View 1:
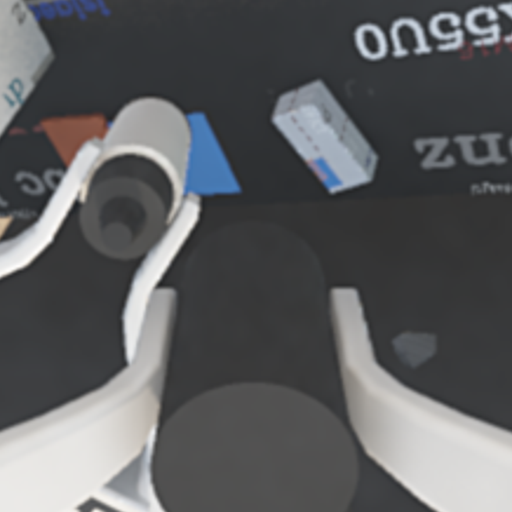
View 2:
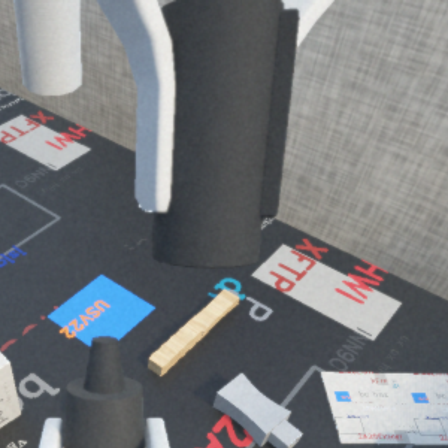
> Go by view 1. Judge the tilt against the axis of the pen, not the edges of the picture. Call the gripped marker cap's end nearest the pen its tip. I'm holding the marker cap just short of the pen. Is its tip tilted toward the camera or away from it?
Toward the camera.
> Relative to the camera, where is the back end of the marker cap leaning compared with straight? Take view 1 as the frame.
Away from the camera
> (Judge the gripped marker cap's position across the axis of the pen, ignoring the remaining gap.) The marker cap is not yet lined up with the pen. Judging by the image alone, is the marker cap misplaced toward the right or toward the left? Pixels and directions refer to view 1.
Toward the right
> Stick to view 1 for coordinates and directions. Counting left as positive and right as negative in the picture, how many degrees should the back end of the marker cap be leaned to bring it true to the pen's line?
-1.8°
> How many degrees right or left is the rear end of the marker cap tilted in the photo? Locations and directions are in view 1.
1.8° left.
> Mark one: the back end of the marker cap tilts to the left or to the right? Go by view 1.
left
